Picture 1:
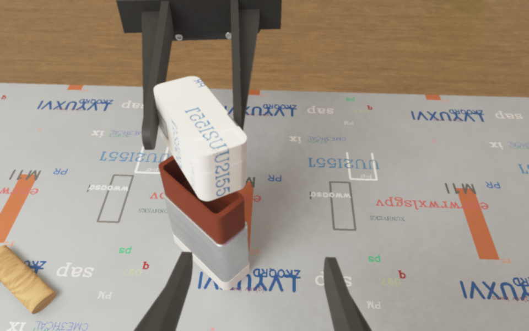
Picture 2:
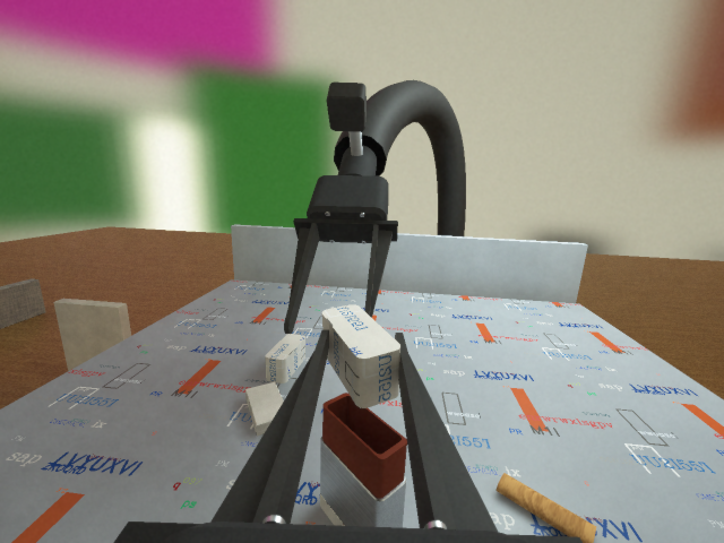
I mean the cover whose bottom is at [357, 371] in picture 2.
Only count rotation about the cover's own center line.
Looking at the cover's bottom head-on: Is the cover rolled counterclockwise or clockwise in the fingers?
Clockwise
